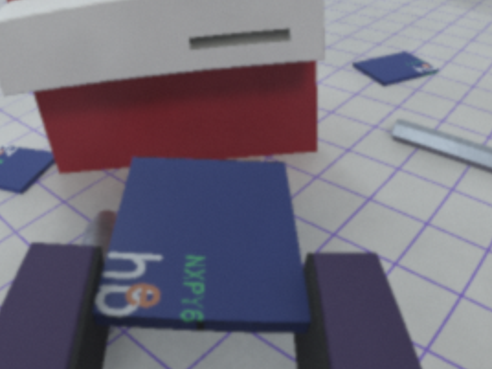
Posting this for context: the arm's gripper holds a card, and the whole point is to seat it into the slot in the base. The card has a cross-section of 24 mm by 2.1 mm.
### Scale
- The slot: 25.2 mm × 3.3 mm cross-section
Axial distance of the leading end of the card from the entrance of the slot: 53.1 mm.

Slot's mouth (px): (240,38)
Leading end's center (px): (208,164)
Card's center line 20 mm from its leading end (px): (204,251)
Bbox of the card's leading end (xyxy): [132, 155, 284, 172]
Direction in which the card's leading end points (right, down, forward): [0.05, -0.59, 0.81]
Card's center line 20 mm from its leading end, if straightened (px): (204,251)
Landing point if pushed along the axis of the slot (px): (213,46)

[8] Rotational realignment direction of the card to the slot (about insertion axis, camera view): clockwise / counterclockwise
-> counterclockwise

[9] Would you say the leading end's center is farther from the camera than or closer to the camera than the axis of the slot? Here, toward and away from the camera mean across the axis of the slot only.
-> Farther

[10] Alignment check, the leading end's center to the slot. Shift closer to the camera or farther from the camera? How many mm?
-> 2 mm closer
